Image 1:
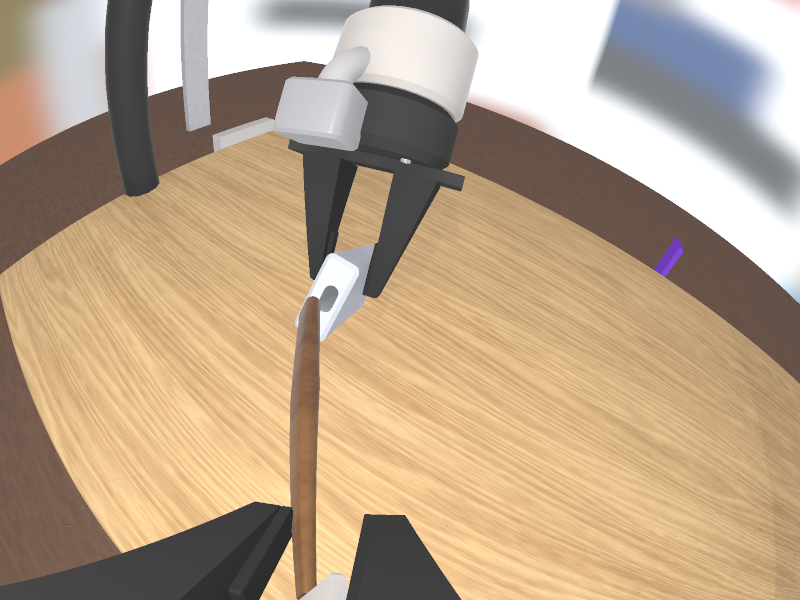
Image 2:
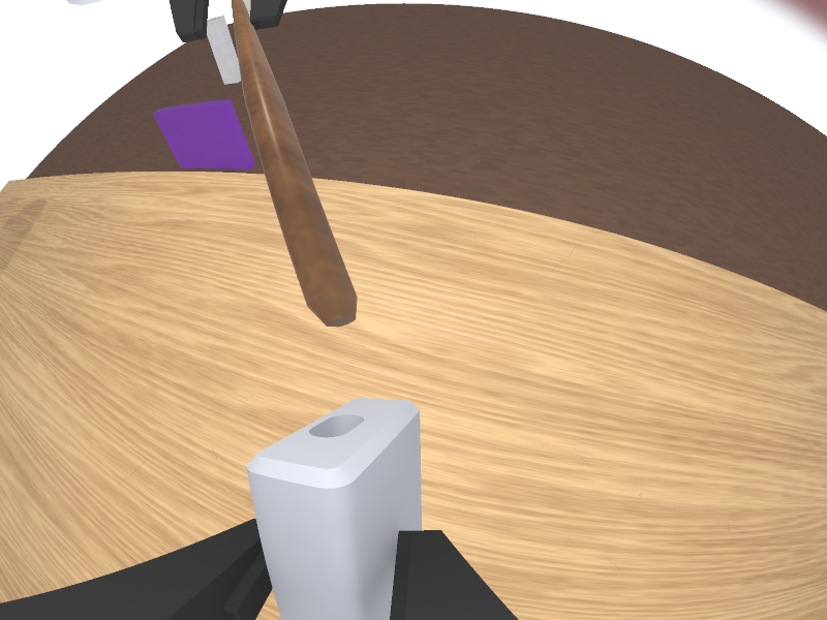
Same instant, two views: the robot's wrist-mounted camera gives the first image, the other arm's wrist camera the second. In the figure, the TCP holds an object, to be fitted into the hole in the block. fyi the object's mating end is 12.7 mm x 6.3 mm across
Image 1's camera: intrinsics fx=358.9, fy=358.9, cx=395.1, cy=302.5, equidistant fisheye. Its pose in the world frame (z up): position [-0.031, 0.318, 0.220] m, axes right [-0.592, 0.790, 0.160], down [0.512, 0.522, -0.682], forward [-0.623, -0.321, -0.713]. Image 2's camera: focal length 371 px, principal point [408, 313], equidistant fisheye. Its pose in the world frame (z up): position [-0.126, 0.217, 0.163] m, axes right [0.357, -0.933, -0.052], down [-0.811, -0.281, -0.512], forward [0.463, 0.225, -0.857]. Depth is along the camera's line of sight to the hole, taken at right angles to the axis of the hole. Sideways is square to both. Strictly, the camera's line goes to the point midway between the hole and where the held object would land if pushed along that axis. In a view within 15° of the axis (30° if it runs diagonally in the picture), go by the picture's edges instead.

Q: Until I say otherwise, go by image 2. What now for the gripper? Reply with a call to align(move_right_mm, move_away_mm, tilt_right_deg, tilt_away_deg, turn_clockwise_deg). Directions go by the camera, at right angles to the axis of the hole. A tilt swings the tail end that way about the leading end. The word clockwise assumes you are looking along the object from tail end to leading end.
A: align(-1.6, 1.0, 19, -15, 0)
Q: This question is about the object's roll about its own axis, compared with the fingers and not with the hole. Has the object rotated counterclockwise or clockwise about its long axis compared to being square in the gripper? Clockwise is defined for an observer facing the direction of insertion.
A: clockwise
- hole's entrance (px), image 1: [328, 298]
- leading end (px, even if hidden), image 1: [310, 305]
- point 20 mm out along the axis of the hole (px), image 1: [312, 308]
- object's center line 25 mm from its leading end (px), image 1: [307, 336]
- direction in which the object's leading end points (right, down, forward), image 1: [-0.18, -0.45, 0.88]
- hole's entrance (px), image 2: [337, 425]
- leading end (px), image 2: [341, 322]
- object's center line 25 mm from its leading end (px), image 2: [298, 204]
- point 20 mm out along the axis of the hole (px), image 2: [332, 315]
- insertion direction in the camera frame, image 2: [0.02, 1.00, 0.02]
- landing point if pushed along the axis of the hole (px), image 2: [346, 426]
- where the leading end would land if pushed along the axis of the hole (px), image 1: [324, 296]
